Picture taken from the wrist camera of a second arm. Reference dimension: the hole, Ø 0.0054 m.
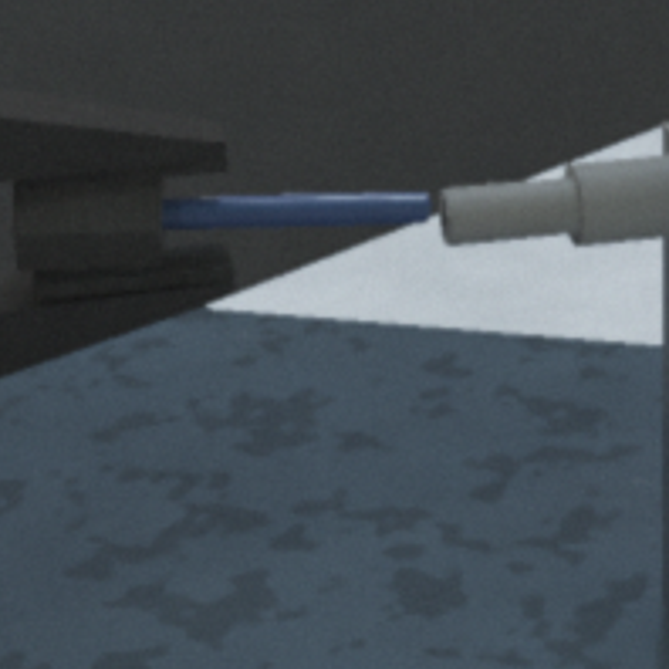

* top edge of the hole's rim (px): (442, 199)
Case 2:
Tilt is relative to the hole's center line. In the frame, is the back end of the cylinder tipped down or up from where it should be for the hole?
up
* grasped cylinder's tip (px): (429, 207)
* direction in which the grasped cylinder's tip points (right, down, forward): [0.98, 0.00, 0.21]
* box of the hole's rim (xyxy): [440, 199, 447, 236]
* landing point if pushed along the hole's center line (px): (447, 206)
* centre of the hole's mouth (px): (443, 218)
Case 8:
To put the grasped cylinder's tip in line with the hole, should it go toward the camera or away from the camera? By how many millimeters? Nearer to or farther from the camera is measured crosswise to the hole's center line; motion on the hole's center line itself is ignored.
Hard to tell from this view: somewhere between 1 mm away and 13 mm away. A closer look or another angle would help.
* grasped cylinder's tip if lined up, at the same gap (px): (425, 220)
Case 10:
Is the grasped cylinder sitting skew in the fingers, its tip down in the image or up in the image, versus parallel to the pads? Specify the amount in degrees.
down, 2 deg
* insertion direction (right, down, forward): [0.95, -0.07, 0.30]
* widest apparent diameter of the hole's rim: 37 px
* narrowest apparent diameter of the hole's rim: 7 px
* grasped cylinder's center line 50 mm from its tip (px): (65, 216)
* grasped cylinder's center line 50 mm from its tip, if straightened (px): (65, 243)
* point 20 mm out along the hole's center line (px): (305, 231)
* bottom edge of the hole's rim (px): (445, 236)
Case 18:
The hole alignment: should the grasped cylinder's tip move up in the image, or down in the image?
down
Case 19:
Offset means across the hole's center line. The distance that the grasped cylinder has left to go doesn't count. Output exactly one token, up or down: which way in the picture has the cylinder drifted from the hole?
up
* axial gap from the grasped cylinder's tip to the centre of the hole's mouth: 3 mm
